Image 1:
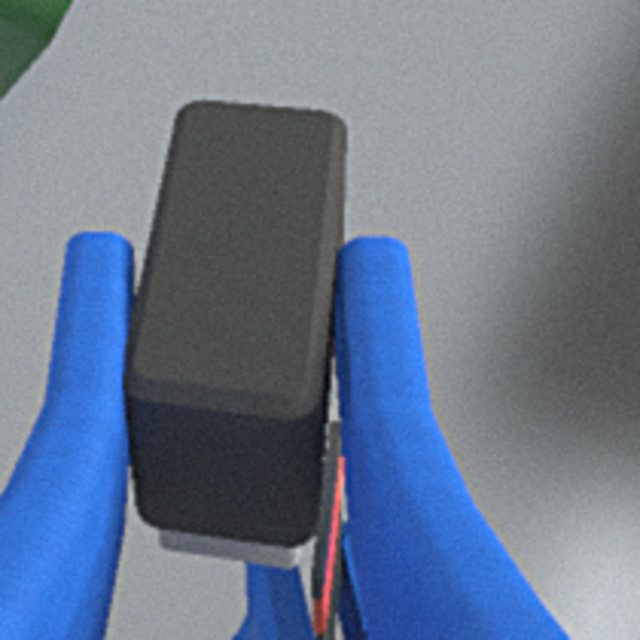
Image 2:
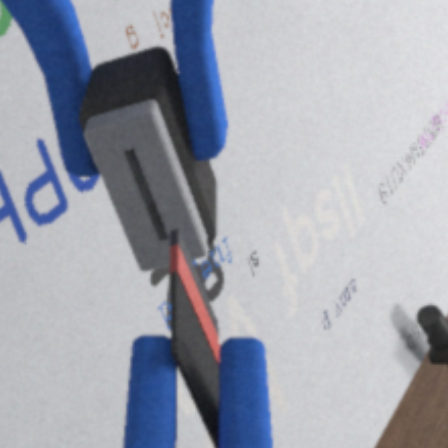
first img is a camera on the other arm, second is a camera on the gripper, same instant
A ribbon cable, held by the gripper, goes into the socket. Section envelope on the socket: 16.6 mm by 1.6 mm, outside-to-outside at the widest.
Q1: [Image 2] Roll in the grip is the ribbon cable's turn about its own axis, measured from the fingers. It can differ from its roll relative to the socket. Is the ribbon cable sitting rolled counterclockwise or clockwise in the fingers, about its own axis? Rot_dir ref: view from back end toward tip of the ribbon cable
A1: counterclockwise

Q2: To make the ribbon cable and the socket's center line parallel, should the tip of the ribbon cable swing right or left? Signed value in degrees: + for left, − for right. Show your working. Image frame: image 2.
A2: Tip at [194, 277]
20 mm back along its center line: [197, 371]
If it were straight, that would be at [191, 373]
The difference has a component of 5.6 px right
At about 8.44 px/mm, that's 5.6 / 8.44 = 0.7 mm
Its back end leans asin(0.7 / 20) = 2° that way, so its tip points left
Final answer: -2

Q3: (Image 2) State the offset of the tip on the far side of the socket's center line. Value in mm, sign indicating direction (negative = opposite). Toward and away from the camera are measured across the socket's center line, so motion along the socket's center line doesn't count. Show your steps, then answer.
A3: Image 2: tip at [194, 277], socket at [146, 196]
Image 1: tip at [326, 495], socket at [247, 416]
Let g be the gap along the axis, d the offset away from image 2's camera, and s the offset to the right in image 2
s ≈ 7.8 mm
In image 2 it looks 10.1 mm out along the axis: 0.51 g + 0.86 d - 0.04 s = 10.1
In image 1 it looks 7.1 mm out along the axis: 0.55 g - 0.81 d - 0.2 s = 7.1
Solving: g = 17.9 mm, d = 1.5 mm
Final answer: 1.5

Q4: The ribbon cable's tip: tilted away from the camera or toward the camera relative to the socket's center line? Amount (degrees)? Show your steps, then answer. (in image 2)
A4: Tip at [194, 277]
20 mm back along its center line: [197, 371]
If it were straight, that would be at [191, 373]
The difference has a component of 1.8 px toward the camera
At about 6.6 px/mm, that's 1.8 / 6.6 = 0.3 mm
Its back end leans asin(0.3 / 20) = 1° that way, so its tip points away from the camera
Final answer: away, 1 deg

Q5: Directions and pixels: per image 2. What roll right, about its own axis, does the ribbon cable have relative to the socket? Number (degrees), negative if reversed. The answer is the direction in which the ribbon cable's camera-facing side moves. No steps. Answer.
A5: -2

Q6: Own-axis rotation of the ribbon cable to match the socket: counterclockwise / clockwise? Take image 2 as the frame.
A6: clockwise
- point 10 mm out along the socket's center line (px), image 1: [249, 481]
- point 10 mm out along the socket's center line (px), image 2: [142, 231]
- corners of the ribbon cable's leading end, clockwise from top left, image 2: [170, 230], [178, 228], [218, 321], [210, 323]
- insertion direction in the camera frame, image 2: [0.10, -0.45, 0.88]
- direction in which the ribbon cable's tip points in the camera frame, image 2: [0.07, -0.44, 0.89]
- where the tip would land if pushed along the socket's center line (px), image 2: [197, 209]
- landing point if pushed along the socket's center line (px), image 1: [329, 382]

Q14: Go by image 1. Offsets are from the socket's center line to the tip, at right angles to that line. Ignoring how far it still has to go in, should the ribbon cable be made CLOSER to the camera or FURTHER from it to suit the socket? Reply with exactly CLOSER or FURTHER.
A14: CLOSER

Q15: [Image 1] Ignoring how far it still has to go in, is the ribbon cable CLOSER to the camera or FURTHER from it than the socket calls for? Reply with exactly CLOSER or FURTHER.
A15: FURTHER
